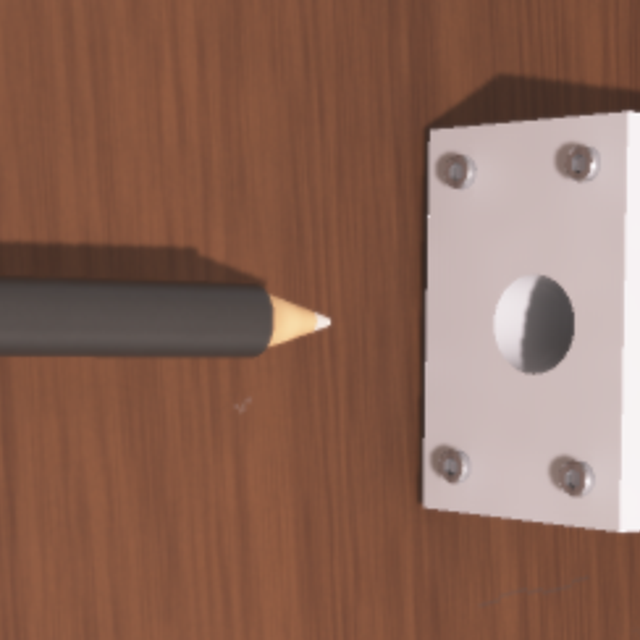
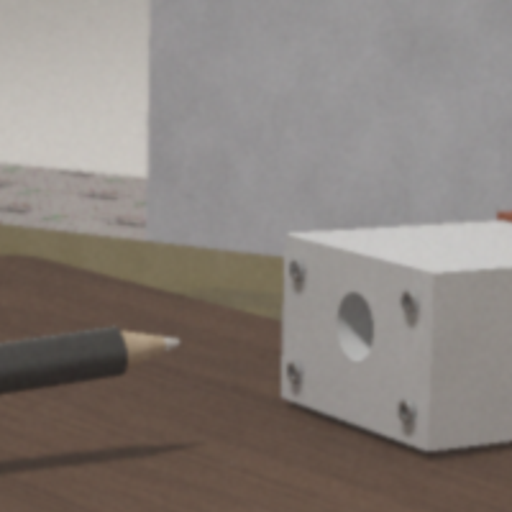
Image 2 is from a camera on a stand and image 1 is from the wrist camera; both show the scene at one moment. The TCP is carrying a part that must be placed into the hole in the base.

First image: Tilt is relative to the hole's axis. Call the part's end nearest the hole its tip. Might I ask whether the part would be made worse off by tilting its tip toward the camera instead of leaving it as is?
Yes
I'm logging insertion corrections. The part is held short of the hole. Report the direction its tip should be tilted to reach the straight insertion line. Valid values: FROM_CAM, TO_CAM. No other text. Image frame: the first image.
FROM_CAM
